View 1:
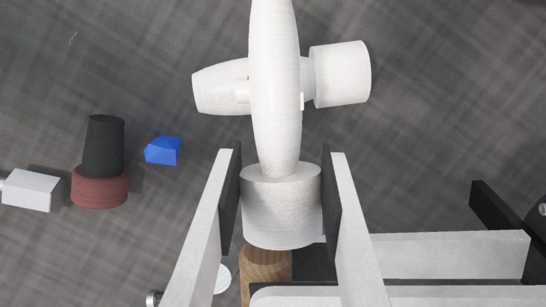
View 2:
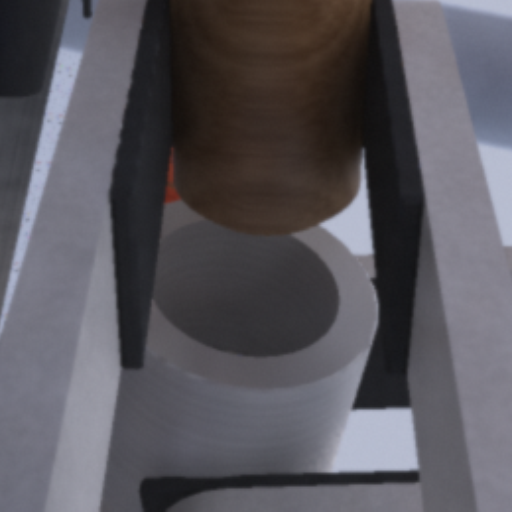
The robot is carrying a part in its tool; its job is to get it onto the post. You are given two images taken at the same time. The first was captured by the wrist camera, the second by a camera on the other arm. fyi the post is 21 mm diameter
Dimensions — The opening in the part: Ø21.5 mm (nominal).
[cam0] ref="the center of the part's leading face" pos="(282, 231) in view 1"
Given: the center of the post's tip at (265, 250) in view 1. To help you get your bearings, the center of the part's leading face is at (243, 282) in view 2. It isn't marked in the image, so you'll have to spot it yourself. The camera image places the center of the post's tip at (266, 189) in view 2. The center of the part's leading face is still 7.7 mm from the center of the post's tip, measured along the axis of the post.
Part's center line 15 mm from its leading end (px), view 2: (220, 380)
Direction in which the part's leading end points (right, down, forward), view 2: [0.18, -0.87, -0.46]
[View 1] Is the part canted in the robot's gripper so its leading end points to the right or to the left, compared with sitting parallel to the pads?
Right
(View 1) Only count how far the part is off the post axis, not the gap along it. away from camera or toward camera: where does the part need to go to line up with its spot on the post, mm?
toward camera, 1.7 mm
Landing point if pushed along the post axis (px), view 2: (244, 224)
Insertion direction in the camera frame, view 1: [0.01, 0.92, 0.39]
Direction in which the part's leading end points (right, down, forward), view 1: [0.05, 0.97, 0.22]
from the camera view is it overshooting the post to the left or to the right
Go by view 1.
to the right
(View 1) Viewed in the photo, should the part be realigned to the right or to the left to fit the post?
Left
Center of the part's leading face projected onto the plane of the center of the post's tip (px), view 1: (282, 247)
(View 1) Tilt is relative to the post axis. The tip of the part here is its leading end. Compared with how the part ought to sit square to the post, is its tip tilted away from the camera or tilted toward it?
Toward it
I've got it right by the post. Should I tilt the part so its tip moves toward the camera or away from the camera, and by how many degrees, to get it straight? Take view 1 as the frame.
Tip away from the camera, 10°
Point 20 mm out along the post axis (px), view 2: (264, 330)
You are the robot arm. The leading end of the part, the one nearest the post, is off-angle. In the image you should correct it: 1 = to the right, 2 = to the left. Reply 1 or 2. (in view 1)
2
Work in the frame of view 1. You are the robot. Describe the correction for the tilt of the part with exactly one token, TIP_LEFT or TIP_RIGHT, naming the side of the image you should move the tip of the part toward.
TIP_LEFT
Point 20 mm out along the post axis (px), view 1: (264, 206)
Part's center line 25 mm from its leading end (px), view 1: (279, 168)
